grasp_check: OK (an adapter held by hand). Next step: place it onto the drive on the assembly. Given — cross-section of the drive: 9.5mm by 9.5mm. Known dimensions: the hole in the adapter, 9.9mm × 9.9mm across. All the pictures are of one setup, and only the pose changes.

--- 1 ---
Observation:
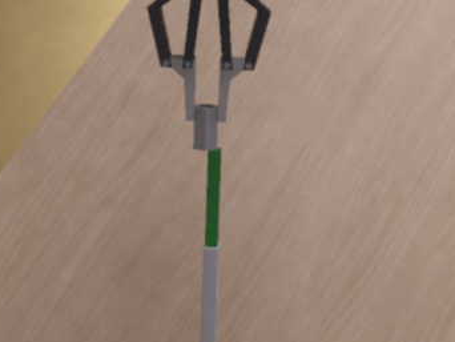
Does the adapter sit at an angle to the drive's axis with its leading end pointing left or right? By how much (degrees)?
0°
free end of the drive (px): [214, 148]

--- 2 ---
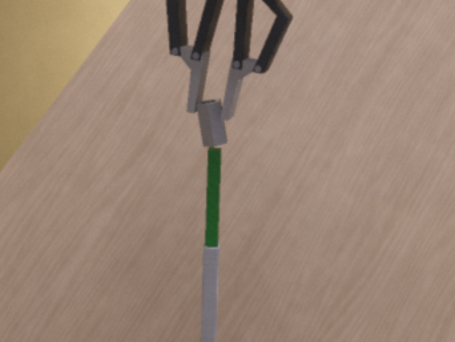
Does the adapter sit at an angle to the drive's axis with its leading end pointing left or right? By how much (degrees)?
right, 11°
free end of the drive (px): [214, 148]

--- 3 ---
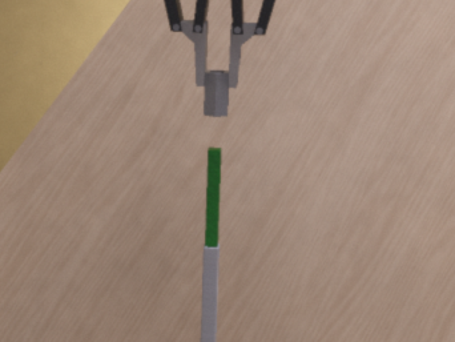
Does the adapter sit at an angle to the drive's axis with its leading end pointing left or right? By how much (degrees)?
0°
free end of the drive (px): [214, 148]

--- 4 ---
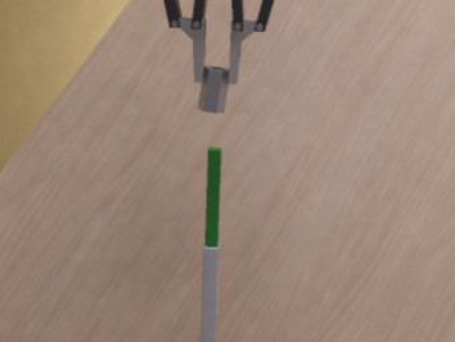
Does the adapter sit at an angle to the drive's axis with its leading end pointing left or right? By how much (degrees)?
left, 7°
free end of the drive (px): [214, 148]

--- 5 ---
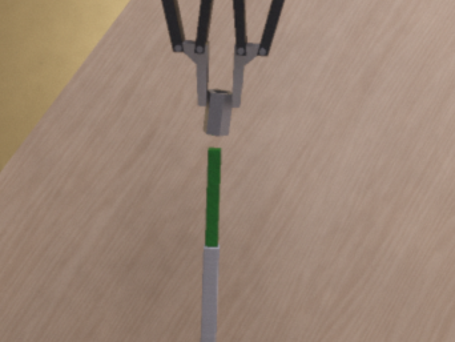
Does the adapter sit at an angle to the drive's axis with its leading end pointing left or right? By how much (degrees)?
left, 5°
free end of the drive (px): [214, 148]

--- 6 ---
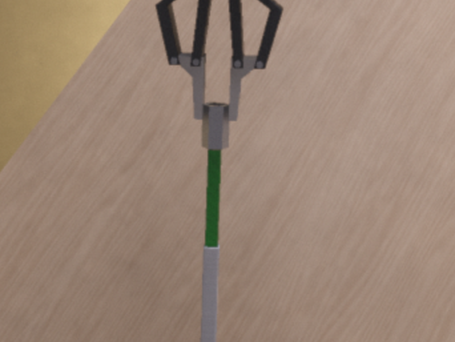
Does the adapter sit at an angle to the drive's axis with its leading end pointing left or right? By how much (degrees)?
0°
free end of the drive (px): [214, 148]

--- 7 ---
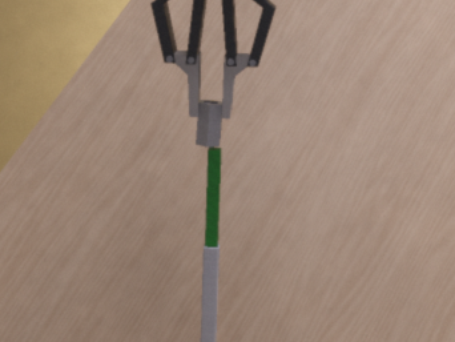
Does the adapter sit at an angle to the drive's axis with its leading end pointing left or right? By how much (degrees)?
left, 3°
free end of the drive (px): [214, 148]

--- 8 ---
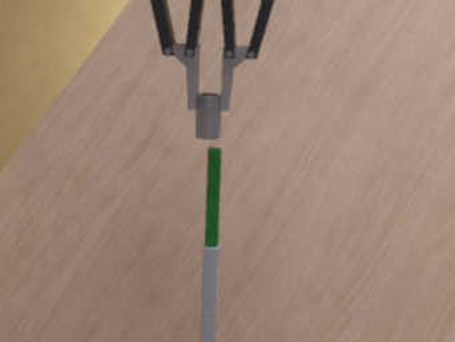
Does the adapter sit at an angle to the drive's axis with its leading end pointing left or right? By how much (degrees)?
0°
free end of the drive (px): [214, 148]
